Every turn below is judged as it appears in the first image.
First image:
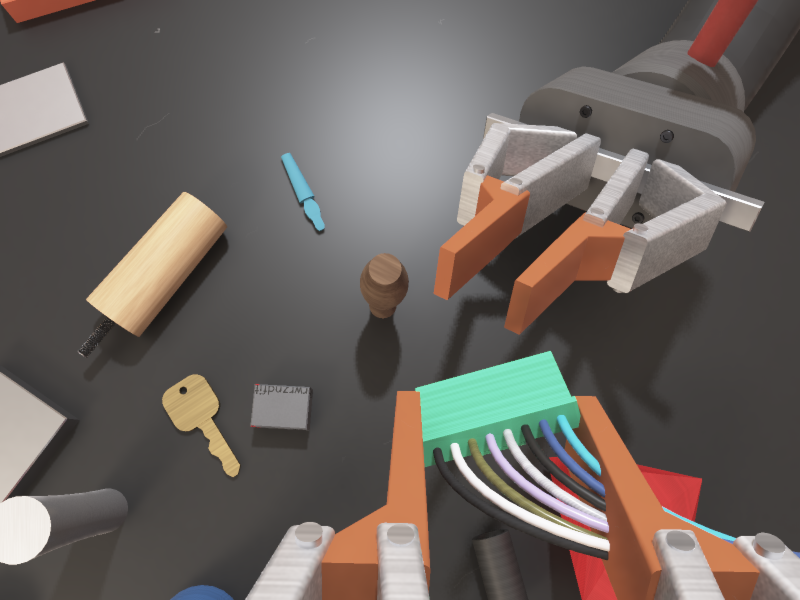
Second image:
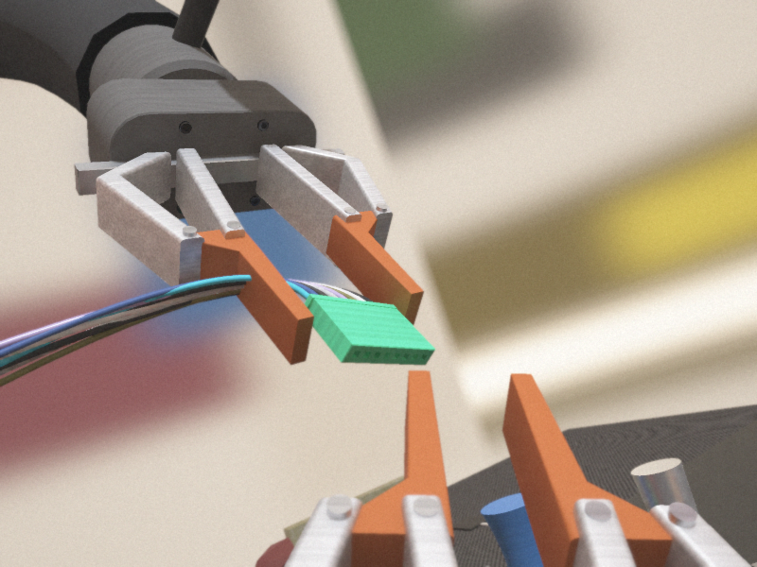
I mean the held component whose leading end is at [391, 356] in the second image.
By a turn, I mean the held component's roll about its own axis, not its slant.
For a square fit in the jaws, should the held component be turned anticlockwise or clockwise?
clockwise
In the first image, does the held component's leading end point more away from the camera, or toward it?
away
